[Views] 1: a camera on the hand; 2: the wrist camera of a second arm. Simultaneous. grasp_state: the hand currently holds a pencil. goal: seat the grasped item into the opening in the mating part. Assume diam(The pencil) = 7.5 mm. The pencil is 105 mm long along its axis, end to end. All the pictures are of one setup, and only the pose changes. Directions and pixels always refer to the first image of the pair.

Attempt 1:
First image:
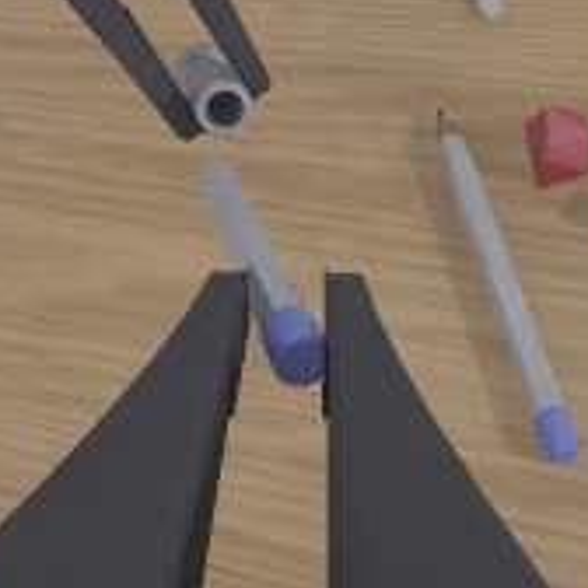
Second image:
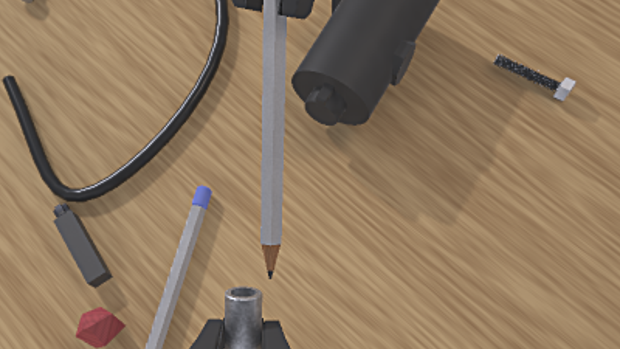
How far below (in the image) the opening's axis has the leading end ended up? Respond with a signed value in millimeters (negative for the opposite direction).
+10.7
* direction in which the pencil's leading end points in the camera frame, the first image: [-0.17, -0.21, 0.96]

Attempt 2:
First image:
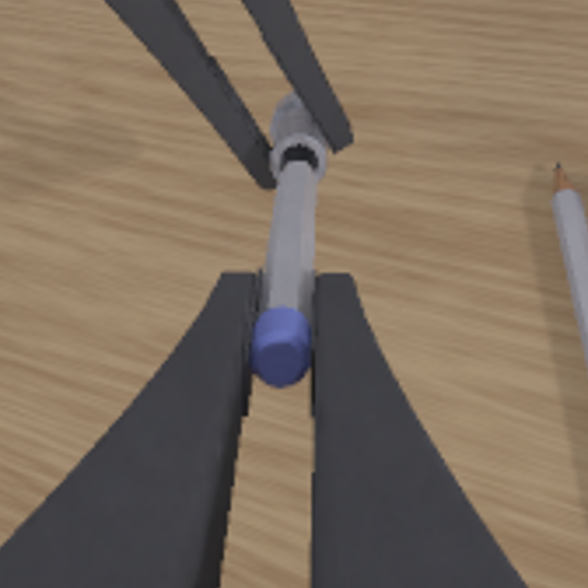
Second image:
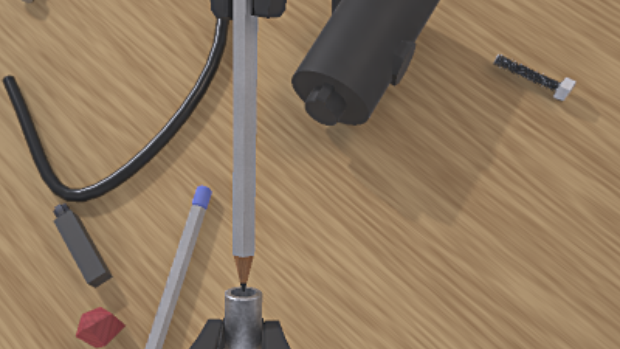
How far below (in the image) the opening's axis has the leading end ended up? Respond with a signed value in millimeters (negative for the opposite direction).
0.0
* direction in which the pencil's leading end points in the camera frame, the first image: [0.02, -0.21, 0.98]
